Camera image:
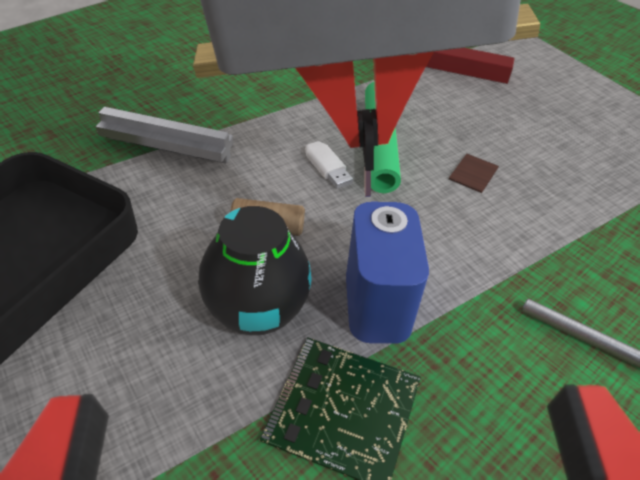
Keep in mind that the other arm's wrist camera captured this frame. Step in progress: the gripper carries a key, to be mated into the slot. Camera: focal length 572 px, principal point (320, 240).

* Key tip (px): (367, 195)
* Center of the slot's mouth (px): (389, 219)
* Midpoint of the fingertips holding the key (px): (368, 141)
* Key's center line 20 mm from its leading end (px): (367, 165)
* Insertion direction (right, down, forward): [-0.05, 0.68, 0.73]
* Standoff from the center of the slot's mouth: 11.0 mm
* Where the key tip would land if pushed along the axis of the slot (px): (365, 211)
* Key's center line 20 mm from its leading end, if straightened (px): (372, 163)
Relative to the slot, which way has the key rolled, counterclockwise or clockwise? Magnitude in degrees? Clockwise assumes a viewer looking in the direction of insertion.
Unclear from this view: somewhere between 5° clockwise and 23° counterclockwise. I'd look again from closer, or from another side.
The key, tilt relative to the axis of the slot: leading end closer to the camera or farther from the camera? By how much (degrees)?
5° farther
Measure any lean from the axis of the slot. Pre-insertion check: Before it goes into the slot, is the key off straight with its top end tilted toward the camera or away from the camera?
Its top end is tilted 5° toward the camera.
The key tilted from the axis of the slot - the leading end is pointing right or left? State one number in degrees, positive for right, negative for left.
6
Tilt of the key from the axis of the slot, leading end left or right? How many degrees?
6° right
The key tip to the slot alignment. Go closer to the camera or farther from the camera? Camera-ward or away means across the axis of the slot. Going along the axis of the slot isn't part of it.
Closer
